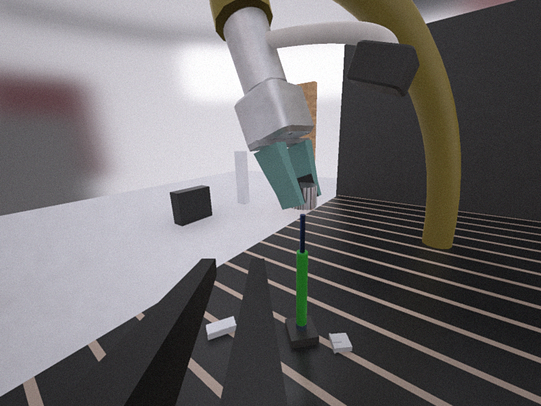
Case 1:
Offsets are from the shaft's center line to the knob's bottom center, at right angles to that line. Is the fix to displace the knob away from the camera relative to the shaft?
Yes
